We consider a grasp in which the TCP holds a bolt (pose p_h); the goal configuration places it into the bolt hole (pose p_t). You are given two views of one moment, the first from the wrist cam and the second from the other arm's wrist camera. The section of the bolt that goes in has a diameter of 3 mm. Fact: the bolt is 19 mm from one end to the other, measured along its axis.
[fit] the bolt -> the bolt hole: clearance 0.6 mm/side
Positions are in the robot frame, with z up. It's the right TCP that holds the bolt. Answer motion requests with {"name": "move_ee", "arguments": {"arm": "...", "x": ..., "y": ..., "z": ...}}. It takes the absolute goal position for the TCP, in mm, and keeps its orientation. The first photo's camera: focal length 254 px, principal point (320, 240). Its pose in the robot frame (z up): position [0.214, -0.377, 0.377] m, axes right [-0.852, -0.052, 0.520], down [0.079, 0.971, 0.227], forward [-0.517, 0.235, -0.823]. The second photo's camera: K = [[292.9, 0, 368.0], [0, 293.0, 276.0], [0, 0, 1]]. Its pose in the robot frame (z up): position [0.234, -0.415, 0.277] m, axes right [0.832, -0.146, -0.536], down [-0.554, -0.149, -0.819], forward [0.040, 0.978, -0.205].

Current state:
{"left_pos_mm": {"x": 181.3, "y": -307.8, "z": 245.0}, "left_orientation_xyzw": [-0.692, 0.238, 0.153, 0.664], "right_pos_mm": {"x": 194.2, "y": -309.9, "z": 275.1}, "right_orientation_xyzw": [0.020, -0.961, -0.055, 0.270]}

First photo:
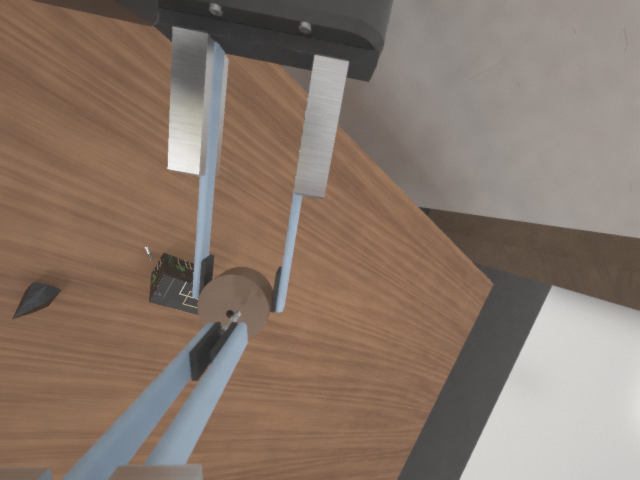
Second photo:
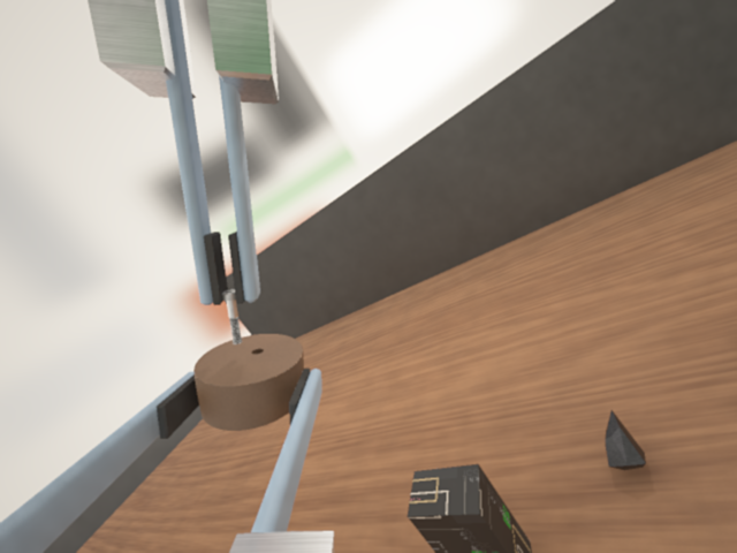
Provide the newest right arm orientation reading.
[0.020, -0.961, -0.055, 0.270]
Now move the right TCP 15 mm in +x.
{"name": "move_ee", "arguments": {"arm": "right", "x": 209.2, "y": -309.9, "z": 275.1}}
